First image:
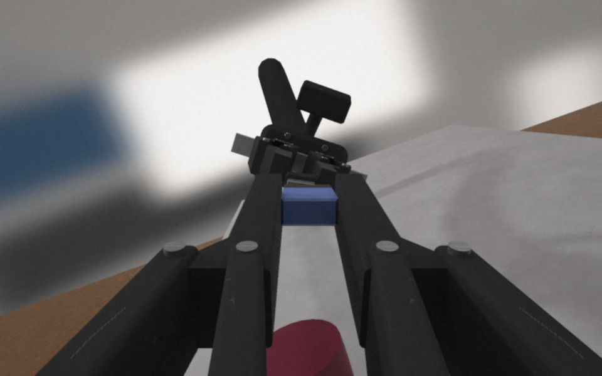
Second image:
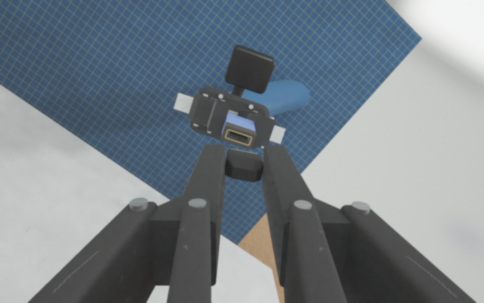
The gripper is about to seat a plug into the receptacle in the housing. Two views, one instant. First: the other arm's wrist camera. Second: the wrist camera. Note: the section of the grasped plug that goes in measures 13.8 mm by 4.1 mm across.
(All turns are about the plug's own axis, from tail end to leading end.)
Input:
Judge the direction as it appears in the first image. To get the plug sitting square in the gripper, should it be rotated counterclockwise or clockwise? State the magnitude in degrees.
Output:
clockwise, 9.9°
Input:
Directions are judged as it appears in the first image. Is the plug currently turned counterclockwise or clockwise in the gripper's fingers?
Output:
counterclockwise
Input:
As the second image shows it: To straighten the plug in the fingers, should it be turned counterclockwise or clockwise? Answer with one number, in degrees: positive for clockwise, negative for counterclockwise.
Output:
-9.9
